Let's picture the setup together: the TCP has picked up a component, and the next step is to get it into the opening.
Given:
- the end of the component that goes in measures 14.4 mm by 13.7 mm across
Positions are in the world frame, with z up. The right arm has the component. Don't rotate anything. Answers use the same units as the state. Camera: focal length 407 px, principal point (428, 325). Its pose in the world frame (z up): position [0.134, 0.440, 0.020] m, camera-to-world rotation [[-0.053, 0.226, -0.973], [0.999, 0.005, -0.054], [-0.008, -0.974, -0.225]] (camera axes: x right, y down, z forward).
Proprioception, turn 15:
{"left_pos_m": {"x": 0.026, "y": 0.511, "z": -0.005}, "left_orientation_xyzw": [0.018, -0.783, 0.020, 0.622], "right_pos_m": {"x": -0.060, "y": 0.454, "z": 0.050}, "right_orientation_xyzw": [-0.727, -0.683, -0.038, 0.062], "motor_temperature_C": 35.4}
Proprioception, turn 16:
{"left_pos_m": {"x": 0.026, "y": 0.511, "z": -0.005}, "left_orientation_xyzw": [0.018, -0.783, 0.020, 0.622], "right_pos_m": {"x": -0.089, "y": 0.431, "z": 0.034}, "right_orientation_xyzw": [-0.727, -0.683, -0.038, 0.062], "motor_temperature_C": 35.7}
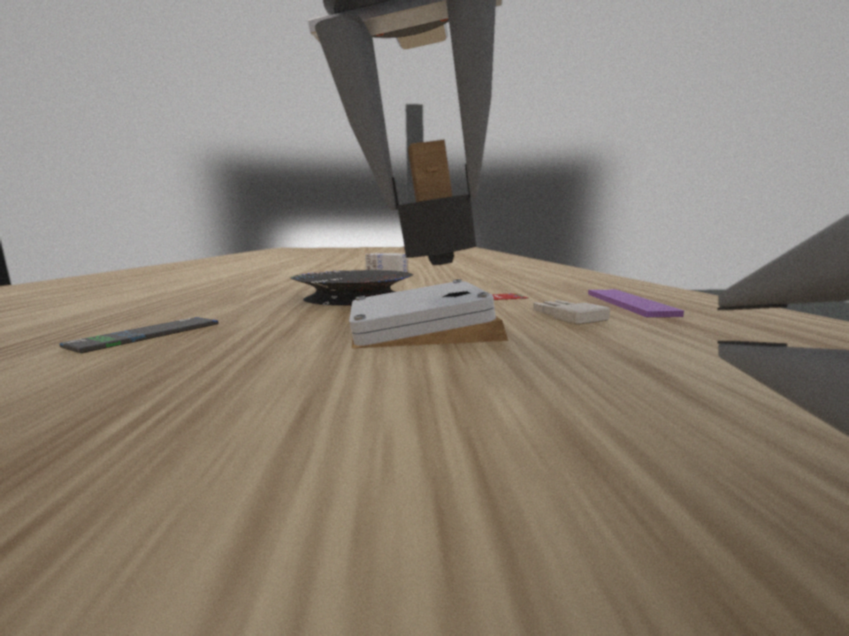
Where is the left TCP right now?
{"x": 0.026, "y": 0.511, "z": -0.005}
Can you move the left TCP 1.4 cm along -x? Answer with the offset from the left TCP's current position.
{"x": -0.014, "y": 0.000, "z": 0.000}
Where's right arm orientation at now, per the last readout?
[-0.727, -0.683, -0.038, 0.062]
